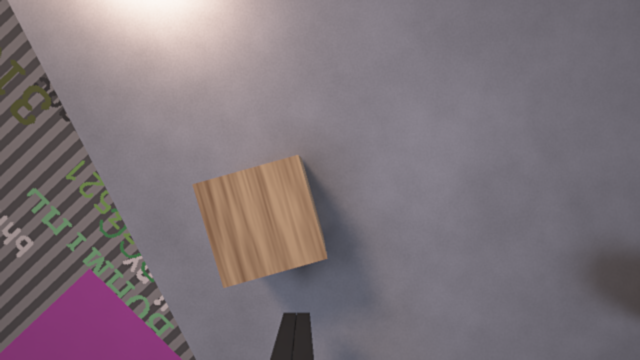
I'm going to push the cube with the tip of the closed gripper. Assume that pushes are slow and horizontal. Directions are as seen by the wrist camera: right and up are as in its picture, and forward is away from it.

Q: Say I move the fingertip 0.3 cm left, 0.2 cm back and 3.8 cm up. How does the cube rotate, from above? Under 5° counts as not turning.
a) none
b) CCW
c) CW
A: b
